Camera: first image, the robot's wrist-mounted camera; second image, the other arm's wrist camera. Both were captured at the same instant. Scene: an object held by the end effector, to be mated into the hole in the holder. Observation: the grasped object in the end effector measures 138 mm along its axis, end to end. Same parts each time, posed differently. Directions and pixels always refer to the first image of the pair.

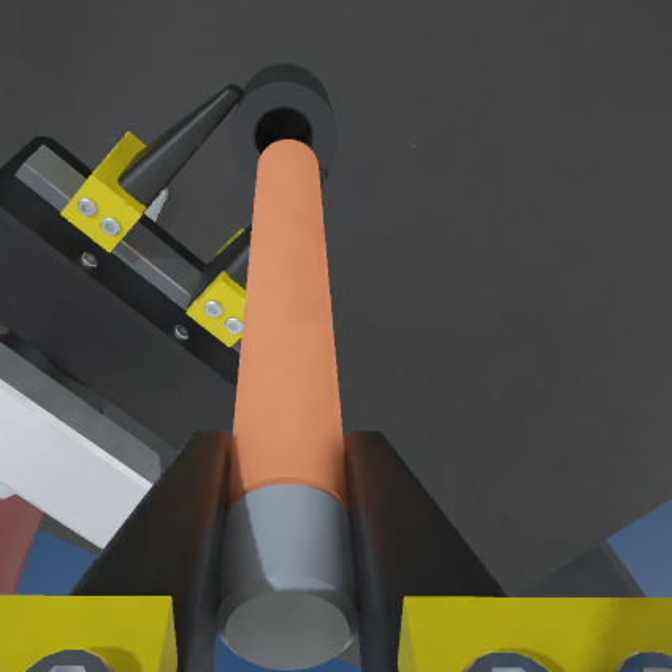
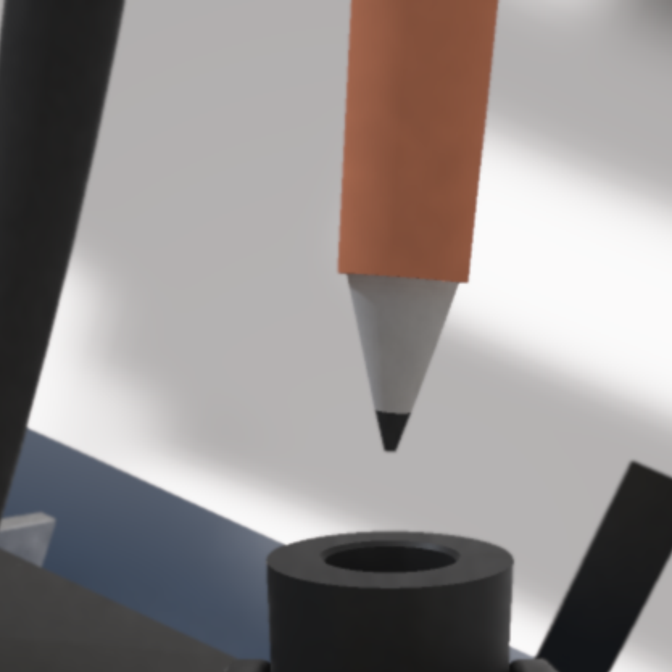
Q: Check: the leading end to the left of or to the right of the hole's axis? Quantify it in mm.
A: 1.1 mm right
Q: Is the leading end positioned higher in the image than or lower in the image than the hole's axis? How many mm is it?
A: 1.2 mm higher
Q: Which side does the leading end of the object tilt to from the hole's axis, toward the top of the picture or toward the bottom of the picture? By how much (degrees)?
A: 7 degrees up
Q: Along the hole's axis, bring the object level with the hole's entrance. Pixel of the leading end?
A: (288,133)
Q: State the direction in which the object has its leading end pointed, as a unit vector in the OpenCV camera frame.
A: [0.01, -0.56, 0.83]

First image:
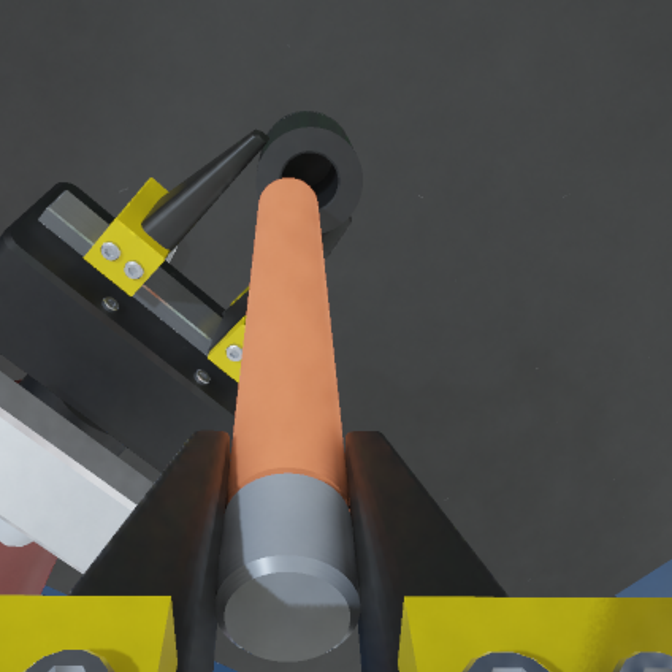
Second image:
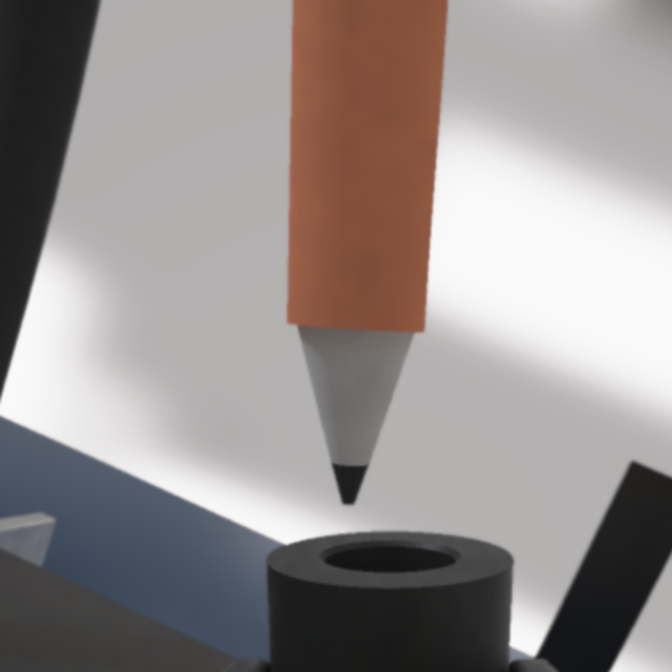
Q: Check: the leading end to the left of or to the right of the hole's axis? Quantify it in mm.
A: 5.4 mm left
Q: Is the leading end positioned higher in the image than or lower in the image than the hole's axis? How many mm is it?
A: 0.6 mm higher
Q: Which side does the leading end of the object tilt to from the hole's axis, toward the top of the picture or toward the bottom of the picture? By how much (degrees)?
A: 5 degrees up
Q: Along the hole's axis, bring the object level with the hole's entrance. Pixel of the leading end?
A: (288,180)
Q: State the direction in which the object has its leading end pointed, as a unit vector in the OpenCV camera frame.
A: [0.01, -0.49, 0.87]

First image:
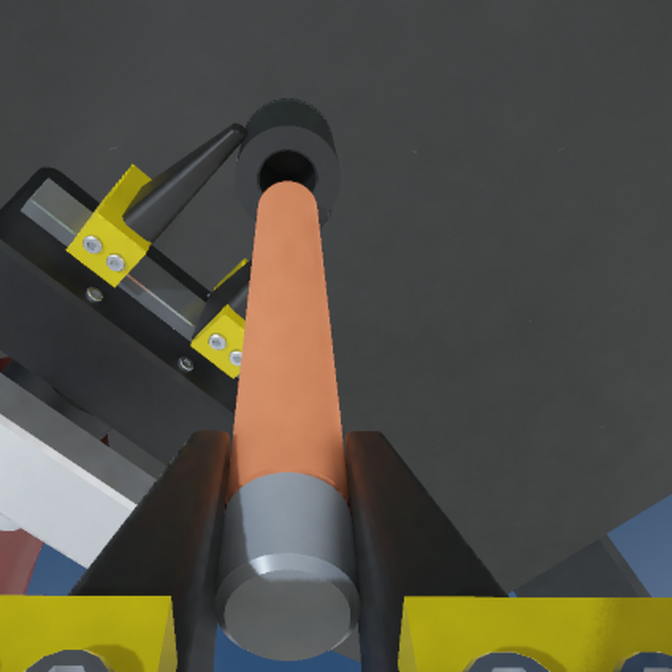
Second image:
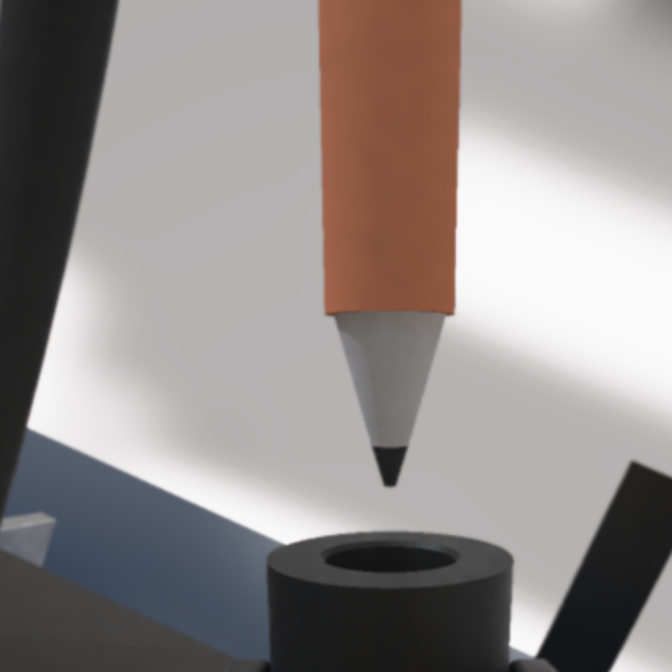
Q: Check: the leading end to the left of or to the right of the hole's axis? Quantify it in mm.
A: 0.0 mm
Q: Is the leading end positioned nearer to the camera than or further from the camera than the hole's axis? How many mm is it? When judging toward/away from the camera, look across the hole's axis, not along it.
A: 0.0 mm
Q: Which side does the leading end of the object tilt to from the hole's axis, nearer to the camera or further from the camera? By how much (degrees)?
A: 0 degrees
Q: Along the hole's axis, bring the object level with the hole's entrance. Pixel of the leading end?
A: (287,180)
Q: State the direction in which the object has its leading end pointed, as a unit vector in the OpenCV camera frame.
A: [0.01, -0.48, 0.88]

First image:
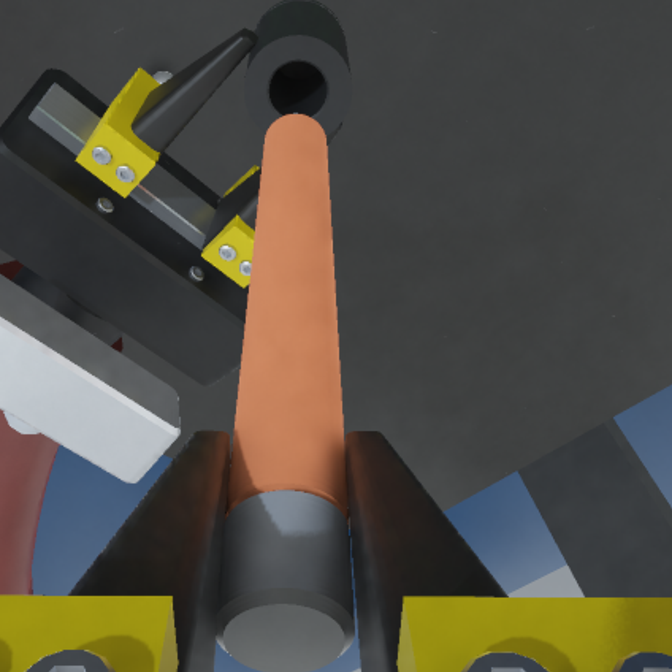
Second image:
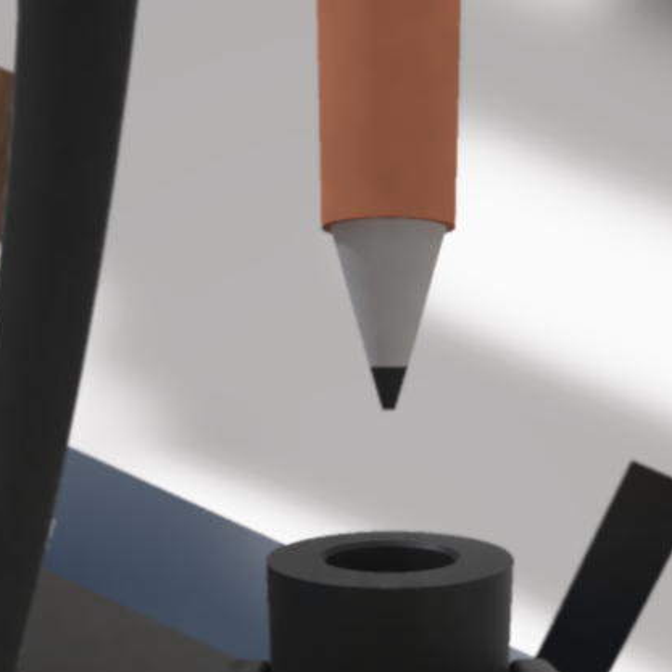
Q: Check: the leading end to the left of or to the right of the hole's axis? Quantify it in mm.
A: 0.3 mm left
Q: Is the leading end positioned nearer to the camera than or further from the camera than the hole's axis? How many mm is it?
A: 0.1 mm further
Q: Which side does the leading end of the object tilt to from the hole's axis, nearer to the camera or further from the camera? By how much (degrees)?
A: 0 degrees
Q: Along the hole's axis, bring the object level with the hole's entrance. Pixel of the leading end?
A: (296,92)
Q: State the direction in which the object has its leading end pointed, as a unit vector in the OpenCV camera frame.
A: [0.03, -0.61, 0.79]

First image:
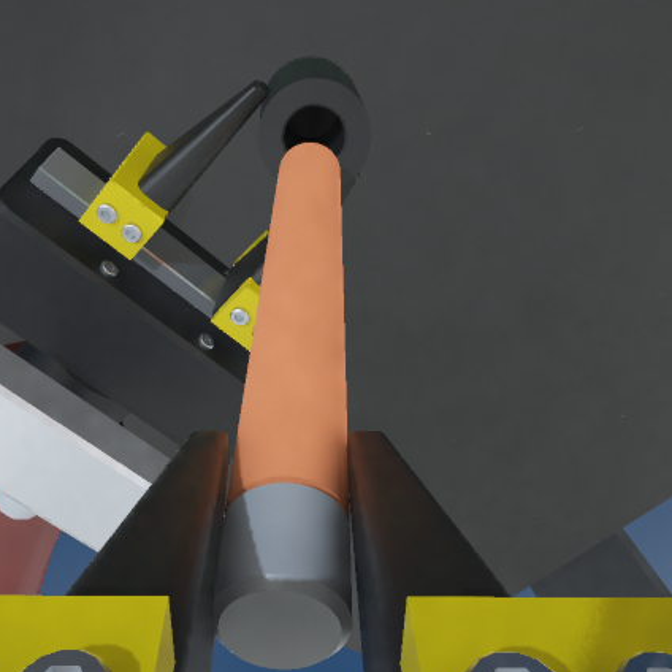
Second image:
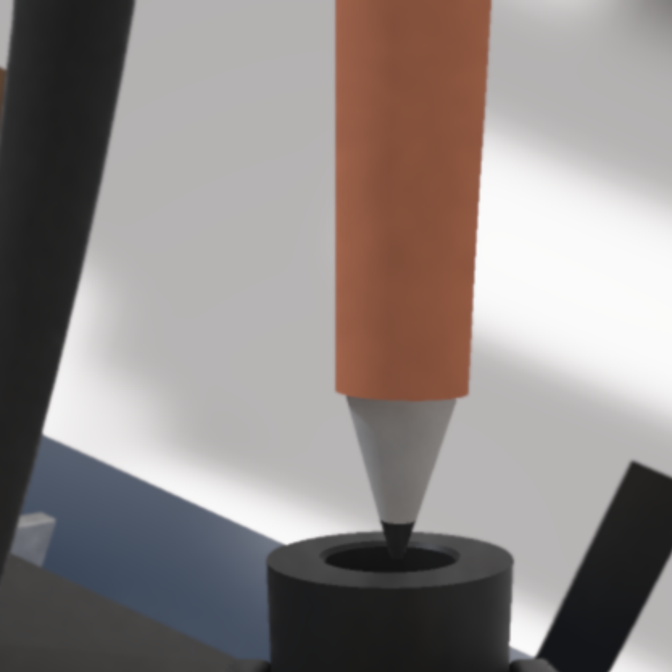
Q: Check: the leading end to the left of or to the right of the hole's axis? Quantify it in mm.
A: 0.7 mm left
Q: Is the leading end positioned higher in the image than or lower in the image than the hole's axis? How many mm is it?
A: 2.0 mm lower
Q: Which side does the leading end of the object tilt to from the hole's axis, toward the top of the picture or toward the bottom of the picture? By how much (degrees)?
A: 5 degrees up
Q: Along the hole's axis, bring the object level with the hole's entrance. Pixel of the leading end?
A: (311,146)
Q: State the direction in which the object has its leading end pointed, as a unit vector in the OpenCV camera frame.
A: [0.06, -0.56, 0.83]

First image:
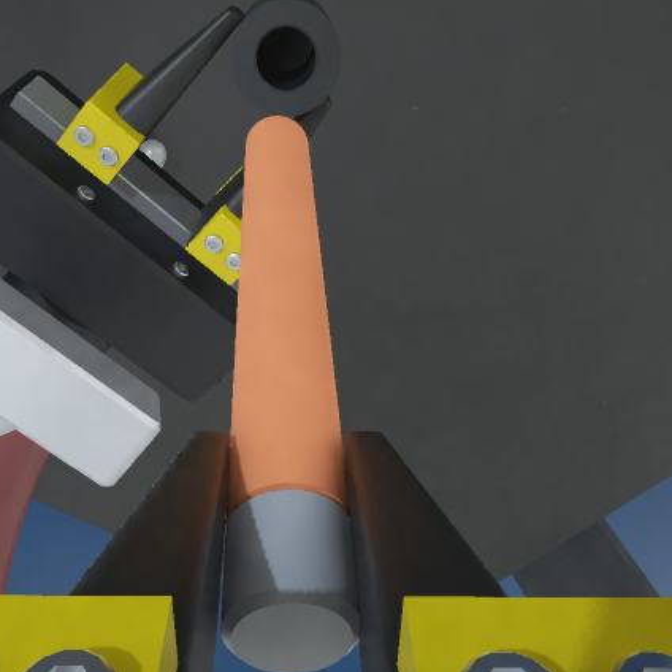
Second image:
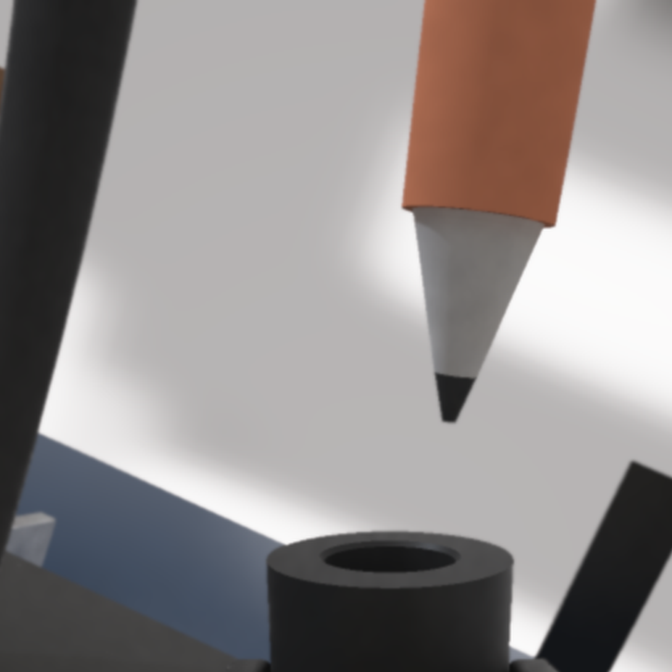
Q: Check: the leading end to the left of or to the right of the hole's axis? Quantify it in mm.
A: 2.3 mm left
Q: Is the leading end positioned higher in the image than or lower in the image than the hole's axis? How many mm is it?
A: 10.9 mm lower
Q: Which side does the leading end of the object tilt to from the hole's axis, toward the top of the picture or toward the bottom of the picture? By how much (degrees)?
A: 9 degrees up
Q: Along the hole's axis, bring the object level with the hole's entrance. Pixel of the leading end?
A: (276,105)
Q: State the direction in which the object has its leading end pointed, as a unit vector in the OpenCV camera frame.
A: [-0.01, -0.61, 0.80]
